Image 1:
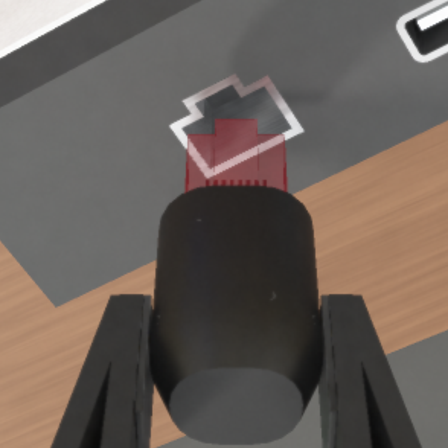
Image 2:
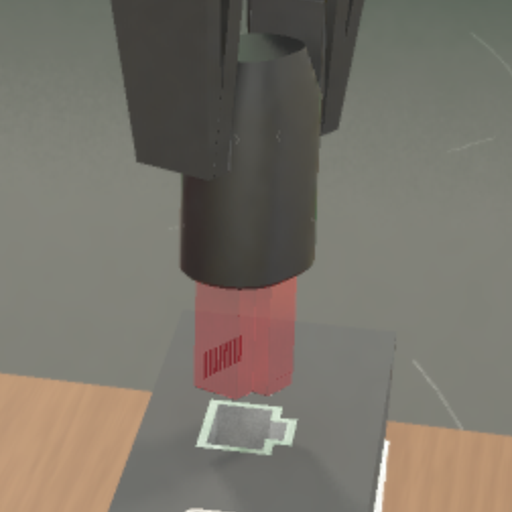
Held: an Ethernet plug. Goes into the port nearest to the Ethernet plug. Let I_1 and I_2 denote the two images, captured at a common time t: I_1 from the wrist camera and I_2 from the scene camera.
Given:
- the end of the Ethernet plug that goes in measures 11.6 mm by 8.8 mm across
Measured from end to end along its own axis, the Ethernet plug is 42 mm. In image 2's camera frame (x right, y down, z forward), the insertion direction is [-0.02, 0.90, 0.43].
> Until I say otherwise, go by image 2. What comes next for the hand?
Swing the Ethernet plug's back end 2 degrees right, pivoting on its tip. Twist it 31 degrees counterclockwise, as seen from its back end. Then slide it straight in.
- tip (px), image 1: [236, 155]
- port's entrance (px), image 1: [236, 128]
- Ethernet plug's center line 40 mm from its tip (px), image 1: [236, 389]
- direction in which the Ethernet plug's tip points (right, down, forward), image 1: [0.00, -0.57, 0.82]
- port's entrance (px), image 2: [240, 426]
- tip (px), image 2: [243, 380]
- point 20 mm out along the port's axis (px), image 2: [251, 278]
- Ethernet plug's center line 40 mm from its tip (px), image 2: [252, 67]
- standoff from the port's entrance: 0.65 cm
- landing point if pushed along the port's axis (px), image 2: [240, 426]
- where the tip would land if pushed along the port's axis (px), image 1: [236, 128]
